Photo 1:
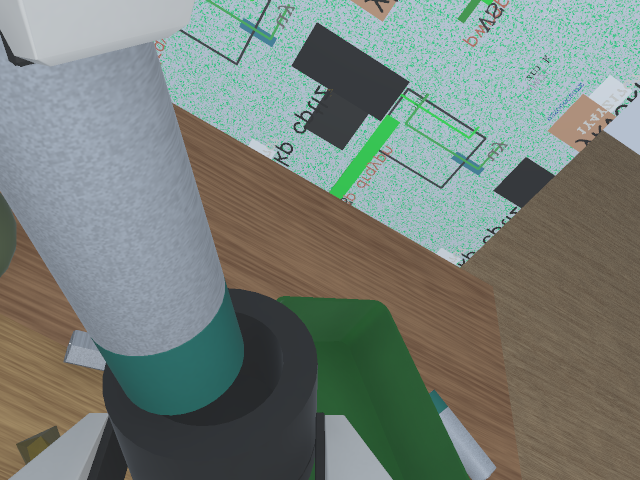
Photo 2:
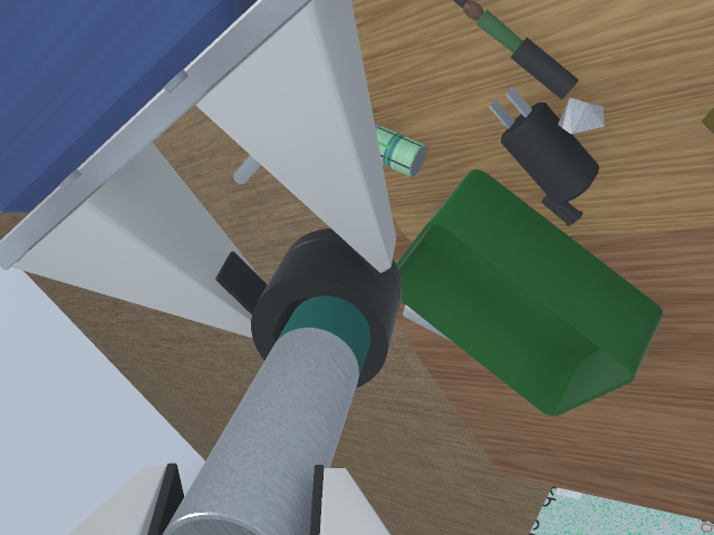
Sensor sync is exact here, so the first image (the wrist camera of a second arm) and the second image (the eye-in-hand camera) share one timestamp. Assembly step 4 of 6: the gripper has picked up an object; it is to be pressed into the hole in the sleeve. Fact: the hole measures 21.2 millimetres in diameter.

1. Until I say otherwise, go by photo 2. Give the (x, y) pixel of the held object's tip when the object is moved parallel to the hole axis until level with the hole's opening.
(331, 329)
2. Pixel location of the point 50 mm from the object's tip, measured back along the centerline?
(259, 490)
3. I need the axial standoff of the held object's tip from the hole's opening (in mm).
1.3 mm
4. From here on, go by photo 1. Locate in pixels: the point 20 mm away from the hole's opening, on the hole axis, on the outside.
(196, 264)
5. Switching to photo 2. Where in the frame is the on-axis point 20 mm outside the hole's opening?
(294, 398)
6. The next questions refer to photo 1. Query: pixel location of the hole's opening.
(212, 363)
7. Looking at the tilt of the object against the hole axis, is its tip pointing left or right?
right
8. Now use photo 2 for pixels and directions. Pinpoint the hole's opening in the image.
(318, 338)
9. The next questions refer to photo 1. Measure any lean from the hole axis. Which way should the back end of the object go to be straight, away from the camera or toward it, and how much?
Away from the camera, 4 degrees.
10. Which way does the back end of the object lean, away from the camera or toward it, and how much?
Toward the camera, 4 degrees.
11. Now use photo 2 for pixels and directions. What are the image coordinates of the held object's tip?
(329, 332)
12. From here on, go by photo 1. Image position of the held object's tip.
(183, 359)
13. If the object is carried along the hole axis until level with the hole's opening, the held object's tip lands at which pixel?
(184, 364)
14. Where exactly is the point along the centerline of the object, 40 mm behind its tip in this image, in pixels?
(84, 137)
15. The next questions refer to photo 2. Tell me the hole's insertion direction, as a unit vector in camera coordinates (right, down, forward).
[0.19, -0.50, 0.84]
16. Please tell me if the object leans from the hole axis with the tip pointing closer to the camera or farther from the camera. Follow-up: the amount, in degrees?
farther, 8°
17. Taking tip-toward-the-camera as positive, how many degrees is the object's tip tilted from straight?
-8 degrees
